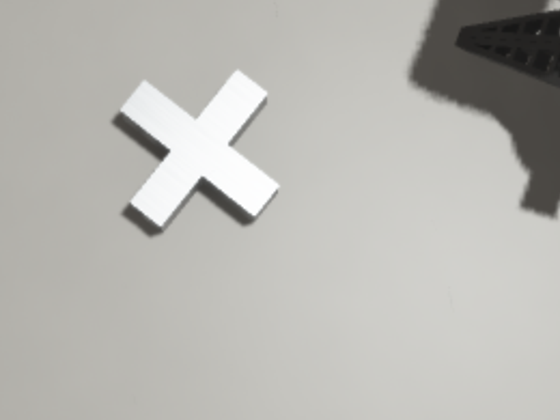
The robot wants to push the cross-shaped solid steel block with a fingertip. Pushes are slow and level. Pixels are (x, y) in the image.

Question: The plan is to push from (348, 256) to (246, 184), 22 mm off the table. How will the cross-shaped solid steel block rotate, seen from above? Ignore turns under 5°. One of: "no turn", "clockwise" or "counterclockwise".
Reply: no turn
